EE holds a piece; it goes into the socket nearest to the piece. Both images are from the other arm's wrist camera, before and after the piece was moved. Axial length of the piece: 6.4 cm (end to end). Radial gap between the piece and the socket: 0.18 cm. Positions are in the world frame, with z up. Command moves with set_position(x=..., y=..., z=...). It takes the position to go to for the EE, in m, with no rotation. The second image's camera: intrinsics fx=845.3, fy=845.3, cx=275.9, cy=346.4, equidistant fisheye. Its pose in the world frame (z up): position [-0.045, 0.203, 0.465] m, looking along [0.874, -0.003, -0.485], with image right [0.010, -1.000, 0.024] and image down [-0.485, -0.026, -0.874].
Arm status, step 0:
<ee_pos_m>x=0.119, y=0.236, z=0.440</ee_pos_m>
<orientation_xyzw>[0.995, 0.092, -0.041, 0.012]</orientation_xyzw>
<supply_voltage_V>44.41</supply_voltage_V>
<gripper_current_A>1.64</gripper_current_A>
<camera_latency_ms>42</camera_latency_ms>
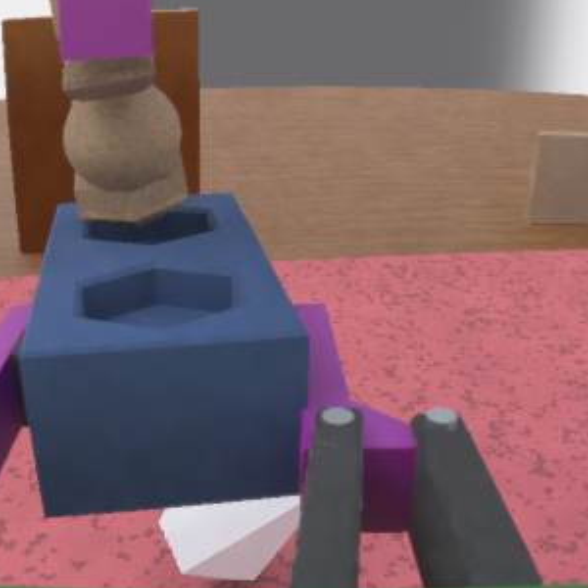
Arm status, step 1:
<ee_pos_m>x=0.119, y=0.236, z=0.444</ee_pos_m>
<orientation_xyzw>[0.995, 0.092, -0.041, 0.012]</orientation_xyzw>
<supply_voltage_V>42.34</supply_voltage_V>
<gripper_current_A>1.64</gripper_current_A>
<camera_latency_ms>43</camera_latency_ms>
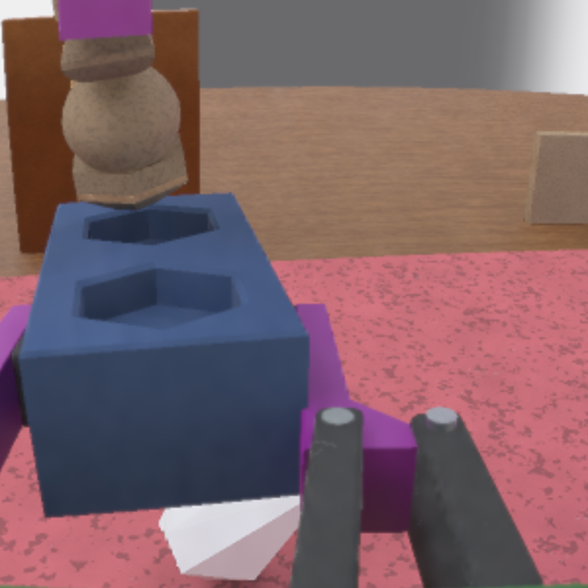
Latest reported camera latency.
43 ms

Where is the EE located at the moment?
x=0.119, y=0.236, z=0.444

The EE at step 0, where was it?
x=0.119, y=0.236, z=0.440

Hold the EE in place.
set_position(x=0.119, y=0.236, z=0.444)
